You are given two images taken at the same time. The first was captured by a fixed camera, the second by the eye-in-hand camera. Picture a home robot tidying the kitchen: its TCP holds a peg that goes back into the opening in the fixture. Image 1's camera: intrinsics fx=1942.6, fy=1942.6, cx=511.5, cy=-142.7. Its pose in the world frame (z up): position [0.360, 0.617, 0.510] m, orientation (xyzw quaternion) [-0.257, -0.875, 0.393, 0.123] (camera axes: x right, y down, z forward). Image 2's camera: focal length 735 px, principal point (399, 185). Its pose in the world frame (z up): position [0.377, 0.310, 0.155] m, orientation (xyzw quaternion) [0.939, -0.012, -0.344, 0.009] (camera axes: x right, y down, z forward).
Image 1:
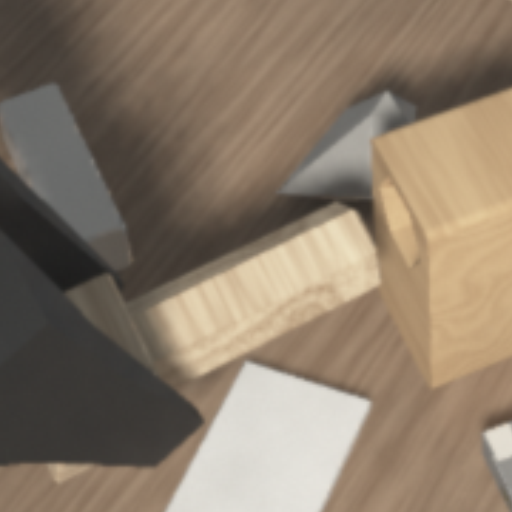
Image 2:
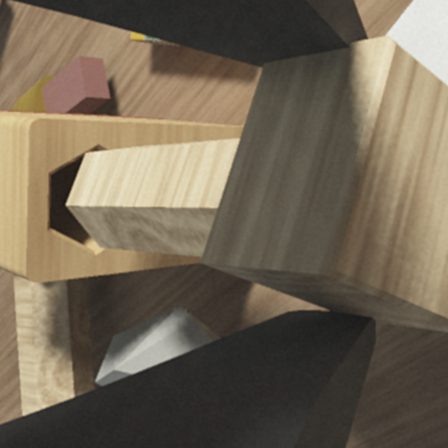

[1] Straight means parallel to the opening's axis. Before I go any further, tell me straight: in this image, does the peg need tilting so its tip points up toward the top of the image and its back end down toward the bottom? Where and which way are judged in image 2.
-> Yes
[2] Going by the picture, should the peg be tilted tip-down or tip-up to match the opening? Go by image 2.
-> tip-up
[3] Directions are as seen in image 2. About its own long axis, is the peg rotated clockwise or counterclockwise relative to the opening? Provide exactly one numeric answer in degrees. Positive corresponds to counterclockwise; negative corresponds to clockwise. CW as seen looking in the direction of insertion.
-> -23
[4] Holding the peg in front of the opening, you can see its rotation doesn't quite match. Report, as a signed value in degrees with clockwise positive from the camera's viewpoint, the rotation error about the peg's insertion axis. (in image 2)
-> +23 degrees
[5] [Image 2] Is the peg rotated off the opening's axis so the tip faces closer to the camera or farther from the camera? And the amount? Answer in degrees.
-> 2° farther
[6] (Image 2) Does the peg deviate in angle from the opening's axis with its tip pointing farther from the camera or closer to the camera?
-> farther
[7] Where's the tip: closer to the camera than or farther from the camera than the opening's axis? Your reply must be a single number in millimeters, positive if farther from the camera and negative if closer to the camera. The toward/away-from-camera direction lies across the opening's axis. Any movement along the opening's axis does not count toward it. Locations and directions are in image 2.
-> -2.3
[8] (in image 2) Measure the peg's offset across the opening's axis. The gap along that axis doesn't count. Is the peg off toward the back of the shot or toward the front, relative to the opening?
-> Toward the front
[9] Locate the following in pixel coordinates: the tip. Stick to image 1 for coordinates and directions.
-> (361, 241)
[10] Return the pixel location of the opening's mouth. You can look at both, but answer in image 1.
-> (399, 223)
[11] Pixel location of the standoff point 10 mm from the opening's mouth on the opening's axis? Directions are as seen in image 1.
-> (367, 235)
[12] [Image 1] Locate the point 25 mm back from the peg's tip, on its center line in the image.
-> (283, 279)
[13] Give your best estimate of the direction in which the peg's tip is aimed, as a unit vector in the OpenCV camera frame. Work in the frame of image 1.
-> [0.84, -0.35, 0.41]
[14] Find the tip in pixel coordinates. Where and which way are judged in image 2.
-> (116, 196)
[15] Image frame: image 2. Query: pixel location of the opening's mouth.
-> (97, 199)
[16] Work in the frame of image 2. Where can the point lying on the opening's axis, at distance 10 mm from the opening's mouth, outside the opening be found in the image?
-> (116, 204)
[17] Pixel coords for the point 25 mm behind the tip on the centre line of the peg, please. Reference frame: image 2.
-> (172, 196)
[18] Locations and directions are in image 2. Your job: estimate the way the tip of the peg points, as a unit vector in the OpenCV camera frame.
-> [-0.76, 0.01, 0.65]
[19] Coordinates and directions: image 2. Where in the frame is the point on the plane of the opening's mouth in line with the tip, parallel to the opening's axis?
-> (90, 190)
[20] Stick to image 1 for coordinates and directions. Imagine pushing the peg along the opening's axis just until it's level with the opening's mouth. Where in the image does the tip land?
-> (402, 225)
